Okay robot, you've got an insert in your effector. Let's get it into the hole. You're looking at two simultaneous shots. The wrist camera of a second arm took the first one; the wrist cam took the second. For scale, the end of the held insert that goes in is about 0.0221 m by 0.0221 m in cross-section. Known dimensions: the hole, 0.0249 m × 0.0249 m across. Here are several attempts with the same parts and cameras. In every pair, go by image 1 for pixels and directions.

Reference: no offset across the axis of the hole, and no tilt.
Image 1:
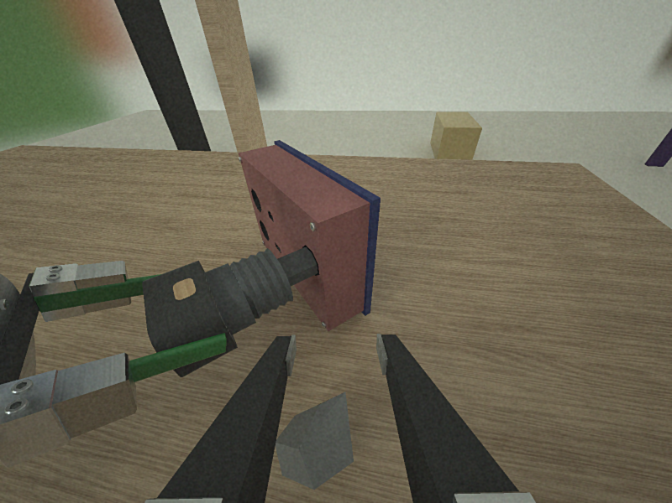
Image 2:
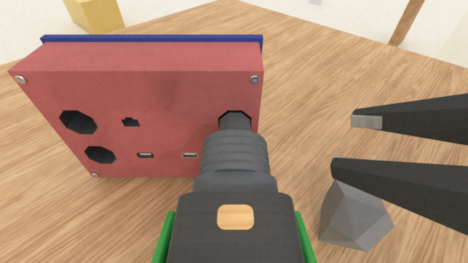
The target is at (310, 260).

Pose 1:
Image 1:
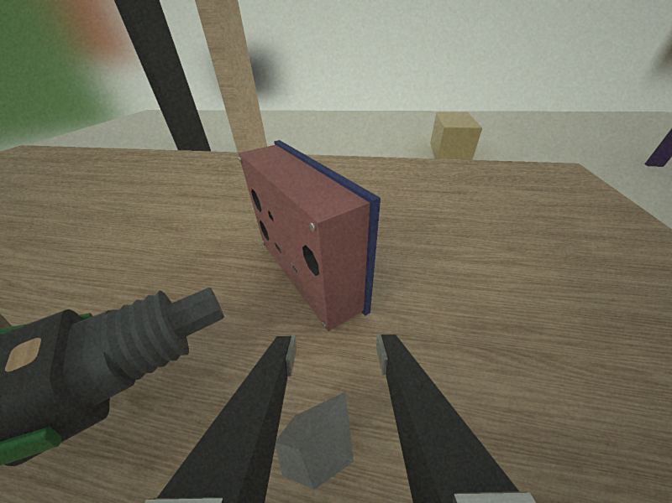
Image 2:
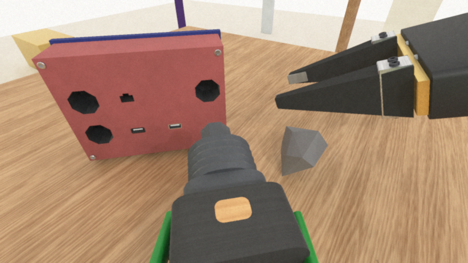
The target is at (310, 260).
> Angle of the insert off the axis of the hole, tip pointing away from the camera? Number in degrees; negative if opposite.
0
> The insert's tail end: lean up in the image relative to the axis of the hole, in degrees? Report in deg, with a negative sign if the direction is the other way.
0
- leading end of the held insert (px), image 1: (217, 302)
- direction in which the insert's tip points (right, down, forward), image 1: [0.83, -0.38, 0.41]

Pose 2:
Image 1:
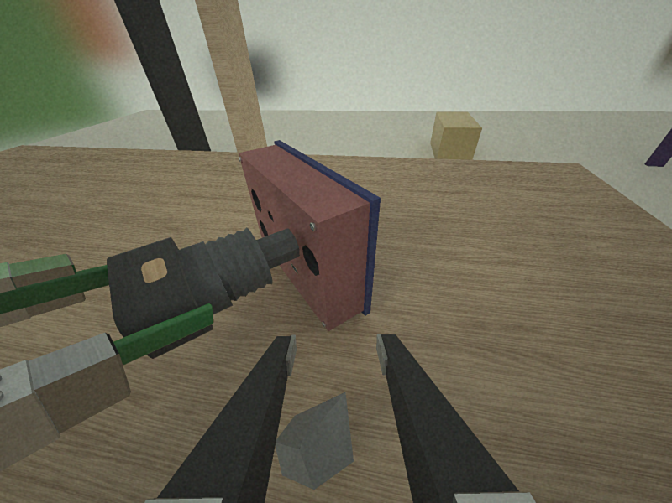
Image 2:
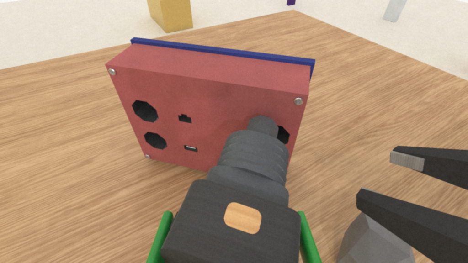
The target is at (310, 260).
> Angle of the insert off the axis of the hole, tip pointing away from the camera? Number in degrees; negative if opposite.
0
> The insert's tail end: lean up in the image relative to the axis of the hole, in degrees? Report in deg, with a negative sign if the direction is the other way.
0
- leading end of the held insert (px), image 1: (292, 242)
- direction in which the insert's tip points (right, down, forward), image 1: [0.83, -0.38, 0.41]

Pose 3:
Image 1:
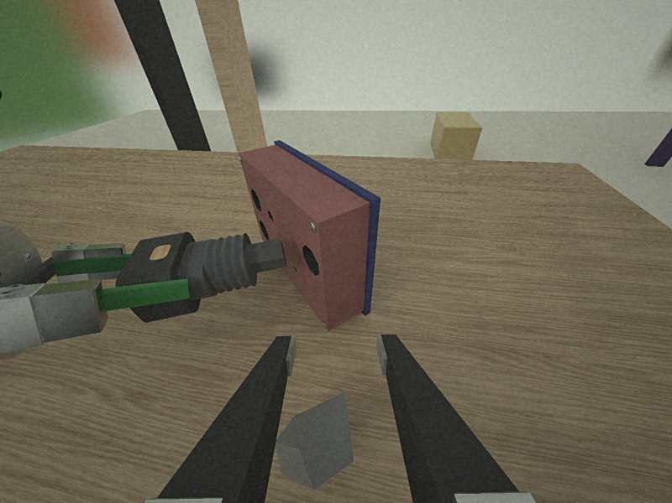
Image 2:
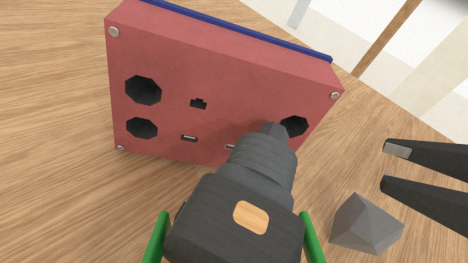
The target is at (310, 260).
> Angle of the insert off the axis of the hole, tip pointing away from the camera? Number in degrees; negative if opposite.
-17
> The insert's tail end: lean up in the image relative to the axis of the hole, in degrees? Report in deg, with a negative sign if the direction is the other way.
13
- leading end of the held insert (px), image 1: (283, 253)
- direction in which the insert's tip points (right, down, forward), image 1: [0.97, -0.19, 0.13]
